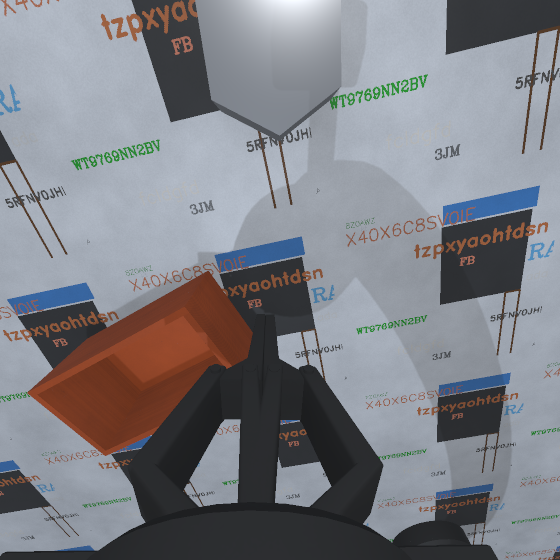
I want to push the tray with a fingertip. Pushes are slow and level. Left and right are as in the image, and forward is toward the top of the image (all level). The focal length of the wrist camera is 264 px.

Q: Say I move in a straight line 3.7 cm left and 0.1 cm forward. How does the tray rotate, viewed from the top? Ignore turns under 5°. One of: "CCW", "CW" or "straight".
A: CCW
